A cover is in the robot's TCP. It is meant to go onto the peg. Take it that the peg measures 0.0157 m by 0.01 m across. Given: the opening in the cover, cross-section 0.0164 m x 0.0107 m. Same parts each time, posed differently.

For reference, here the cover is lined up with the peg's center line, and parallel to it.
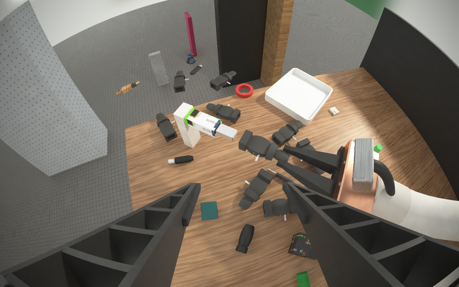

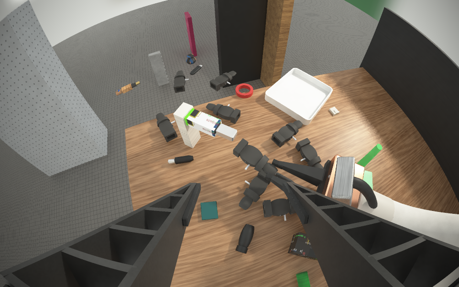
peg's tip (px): [235, 136]
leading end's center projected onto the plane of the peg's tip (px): [235, 144]
